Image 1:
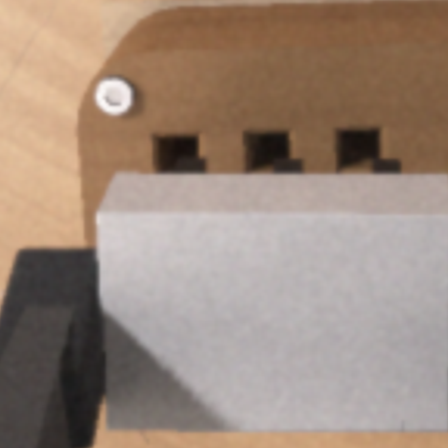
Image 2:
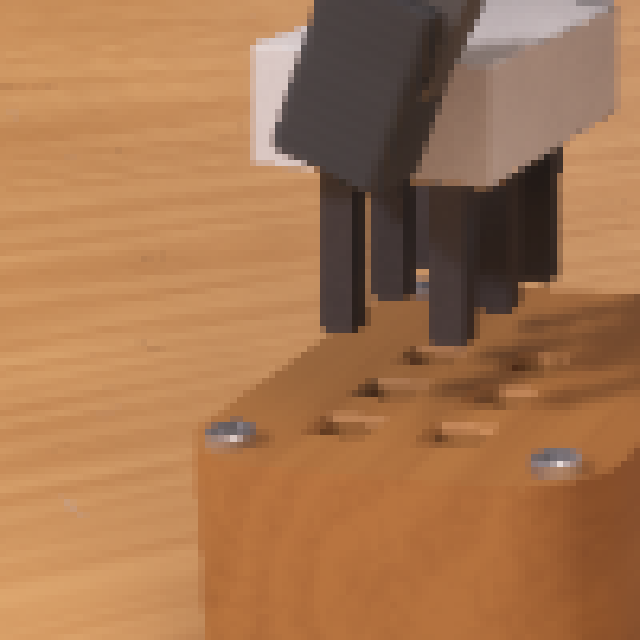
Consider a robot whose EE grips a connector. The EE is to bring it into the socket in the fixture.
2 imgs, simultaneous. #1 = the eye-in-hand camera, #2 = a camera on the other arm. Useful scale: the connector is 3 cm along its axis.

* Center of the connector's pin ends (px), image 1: (289, 216)
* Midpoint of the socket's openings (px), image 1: (271, 197)
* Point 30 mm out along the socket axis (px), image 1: (256, 288)
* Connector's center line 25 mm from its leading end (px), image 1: (279, 305)
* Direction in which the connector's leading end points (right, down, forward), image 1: [0.00, -0.24, 0.97]
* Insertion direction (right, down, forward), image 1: [0.00, -0.21, 0.98]
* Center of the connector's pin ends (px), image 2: (445, 301)
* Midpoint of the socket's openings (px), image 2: (444, 392)
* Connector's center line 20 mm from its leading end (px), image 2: (445, 117)
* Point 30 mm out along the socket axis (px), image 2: (435, 114)
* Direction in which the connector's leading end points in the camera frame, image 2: [-0.02, 0.98, 0.22]
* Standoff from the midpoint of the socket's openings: 9.1 mm
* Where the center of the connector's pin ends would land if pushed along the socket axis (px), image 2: (448, 384)
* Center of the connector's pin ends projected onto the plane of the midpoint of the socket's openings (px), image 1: (292, 192)
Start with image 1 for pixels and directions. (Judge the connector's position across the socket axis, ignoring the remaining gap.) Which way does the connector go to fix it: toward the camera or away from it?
Away from the camera, 1.1 mm.
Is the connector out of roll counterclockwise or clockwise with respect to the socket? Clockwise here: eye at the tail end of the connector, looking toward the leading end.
Clockwise
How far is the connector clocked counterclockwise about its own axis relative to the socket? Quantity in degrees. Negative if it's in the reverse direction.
-2
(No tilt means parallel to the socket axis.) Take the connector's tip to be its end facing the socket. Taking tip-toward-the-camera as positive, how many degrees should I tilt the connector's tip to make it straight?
-2 degrees
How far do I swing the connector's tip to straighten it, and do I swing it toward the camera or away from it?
2°, away from the camera
